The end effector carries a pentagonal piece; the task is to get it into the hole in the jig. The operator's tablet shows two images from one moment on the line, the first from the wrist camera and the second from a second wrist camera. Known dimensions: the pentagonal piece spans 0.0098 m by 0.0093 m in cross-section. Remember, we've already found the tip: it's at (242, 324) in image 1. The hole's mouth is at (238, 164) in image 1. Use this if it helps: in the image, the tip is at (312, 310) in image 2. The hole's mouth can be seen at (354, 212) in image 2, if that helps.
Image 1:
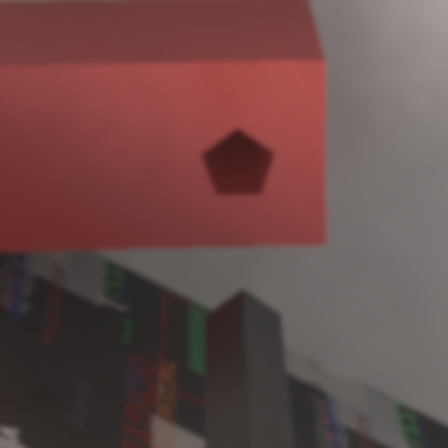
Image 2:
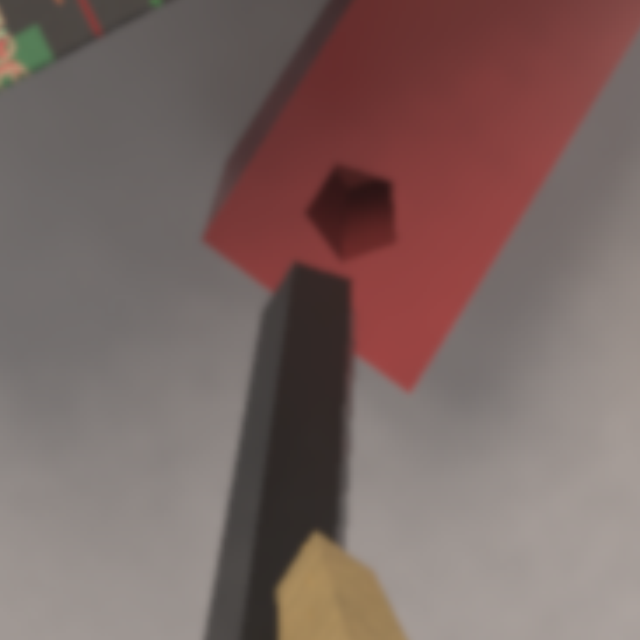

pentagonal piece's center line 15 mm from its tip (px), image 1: (246, 394)
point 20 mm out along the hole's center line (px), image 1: (243, 228)
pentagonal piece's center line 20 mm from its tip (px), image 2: (303, 398)
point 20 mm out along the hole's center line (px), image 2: (348, 276)
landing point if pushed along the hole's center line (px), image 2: (329, 186)
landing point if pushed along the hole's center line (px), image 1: (233, 189)
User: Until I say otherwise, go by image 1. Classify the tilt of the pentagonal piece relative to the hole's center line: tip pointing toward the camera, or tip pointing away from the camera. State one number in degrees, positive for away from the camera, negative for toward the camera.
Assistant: 0
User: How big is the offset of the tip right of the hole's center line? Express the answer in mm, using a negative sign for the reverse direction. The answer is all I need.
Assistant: -1.1
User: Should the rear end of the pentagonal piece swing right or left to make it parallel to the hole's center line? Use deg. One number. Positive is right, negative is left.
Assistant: 1
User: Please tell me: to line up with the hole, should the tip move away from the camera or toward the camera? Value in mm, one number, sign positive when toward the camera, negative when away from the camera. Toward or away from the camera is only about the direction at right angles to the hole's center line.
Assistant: 4.0
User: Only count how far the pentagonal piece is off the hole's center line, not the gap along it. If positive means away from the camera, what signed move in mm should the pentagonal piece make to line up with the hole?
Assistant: -4.0 mm
